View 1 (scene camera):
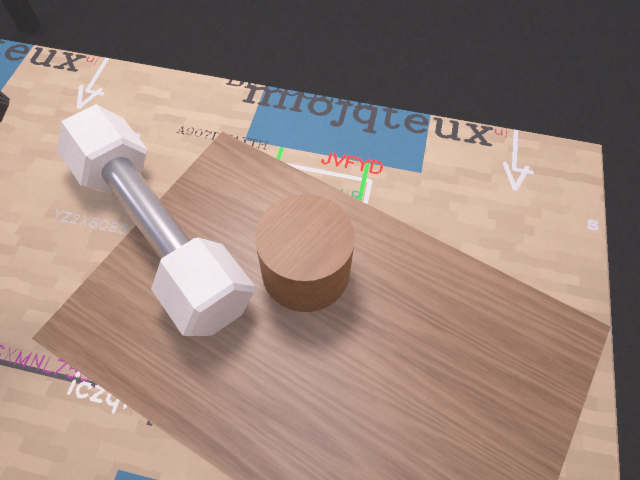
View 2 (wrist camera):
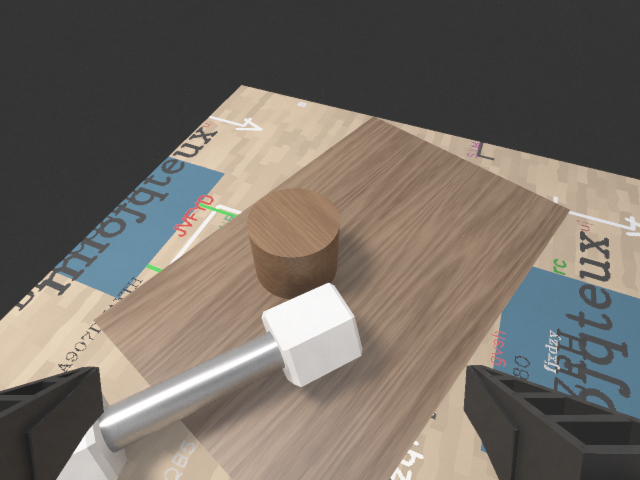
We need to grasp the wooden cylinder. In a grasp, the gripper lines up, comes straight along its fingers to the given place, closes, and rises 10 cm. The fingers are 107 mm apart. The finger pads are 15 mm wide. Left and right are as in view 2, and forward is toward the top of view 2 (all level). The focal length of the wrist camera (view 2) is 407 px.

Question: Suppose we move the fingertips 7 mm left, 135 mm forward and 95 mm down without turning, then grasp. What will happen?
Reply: It's held firmly, and lifts cleanly.

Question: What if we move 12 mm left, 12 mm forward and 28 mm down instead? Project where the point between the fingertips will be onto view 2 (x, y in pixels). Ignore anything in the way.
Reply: (258, 383)

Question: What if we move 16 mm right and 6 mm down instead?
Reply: (335, 395)

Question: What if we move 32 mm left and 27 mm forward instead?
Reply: (193, 307)

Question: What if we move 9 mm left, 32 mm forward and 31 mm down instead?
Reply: (269, 336)
